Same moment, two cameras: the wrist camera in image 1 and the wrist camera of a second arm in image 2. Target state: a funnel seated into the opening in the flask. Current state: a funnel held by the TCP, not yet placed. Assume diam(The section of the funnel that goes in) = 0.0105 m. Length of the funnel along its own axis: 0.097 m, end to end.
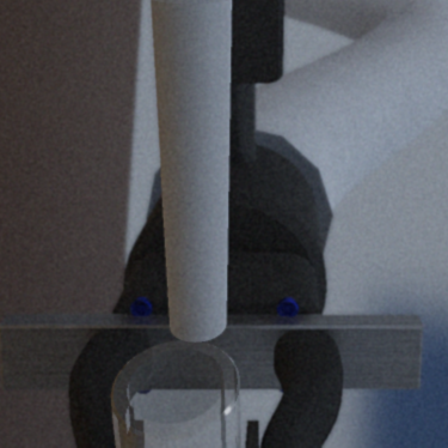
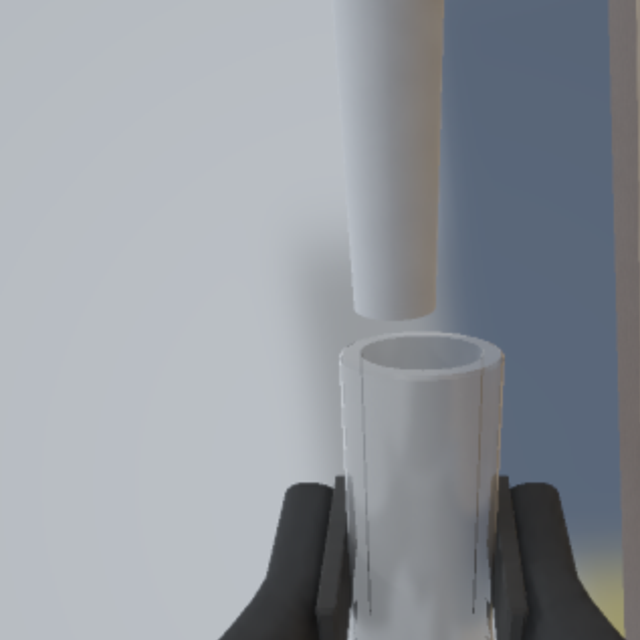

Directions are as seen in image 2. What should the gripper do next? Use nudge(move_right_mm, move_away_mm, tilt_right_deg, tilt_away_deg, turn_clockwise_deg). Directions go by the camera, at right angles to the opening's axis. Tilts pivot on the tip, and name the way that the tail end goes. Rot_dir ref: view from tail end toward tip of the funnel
nudge(2.9, 5.3, 0, 6, 0)
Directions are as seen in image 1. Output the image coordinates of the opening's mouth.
(176, 383)
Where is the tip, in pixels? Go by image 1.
(198, 324)
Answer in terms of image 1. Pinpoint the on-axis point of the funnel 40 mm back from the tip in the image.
(192, 67)
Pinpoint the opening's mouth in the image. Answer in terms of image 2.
(421, 351)
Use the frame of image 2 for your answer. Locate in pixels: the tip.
(395, 307)
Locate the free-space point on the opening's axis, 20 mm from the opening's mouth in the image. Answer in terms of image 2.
(421, 160)
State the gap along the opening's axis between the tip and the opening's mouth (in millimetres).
6.2 mm
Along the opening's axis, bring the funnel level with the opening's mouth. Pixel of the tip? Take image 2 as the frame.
(395, 365)
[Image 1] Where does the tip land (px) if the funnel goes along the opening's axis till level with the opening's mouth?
(199, 356)
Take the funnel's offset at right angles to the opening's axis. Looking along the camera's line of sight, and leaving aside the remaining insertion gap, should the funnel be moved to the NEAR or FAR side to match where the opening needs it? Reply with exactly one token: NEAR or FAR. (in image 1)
NEAR
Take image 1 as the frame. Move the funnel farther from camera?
No
